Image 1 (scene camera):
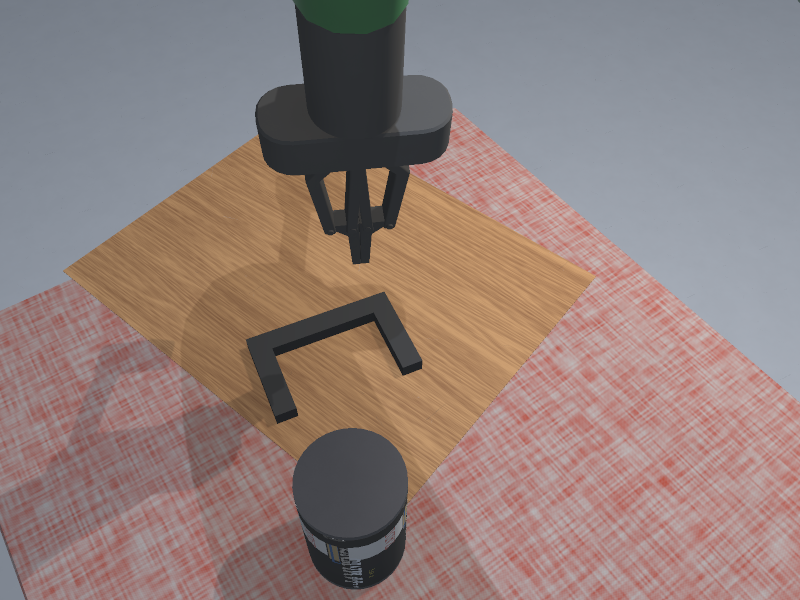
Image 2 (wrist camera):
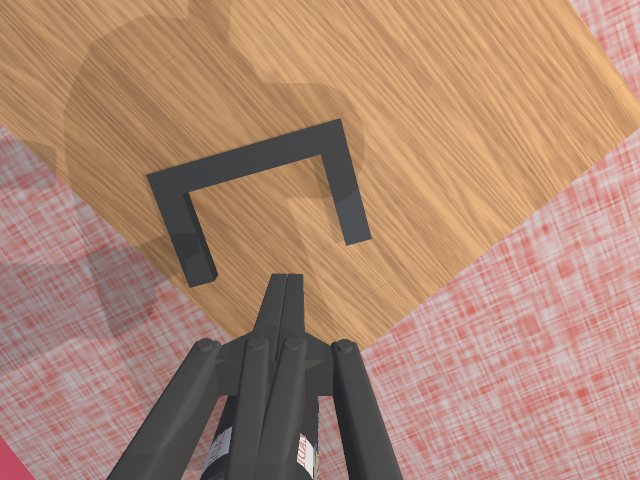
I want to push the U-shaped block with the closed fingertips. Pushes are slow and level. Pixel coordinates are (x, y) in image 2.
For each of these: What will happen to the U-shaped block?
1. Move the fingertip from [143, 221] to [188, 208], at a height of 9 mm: It slides along with almost no turn.
